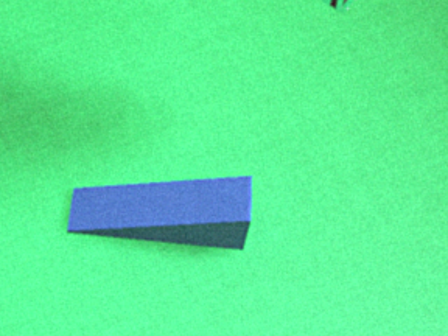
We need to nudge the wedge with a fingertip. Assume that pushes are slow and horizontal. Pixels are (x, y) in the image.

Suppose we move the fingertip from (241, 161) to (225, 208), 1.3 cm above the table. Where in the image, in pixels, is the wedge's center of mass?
(182, 212)

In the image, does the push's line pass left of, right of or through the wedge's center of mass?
Right of it

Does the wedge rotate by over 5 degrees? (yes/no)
yes
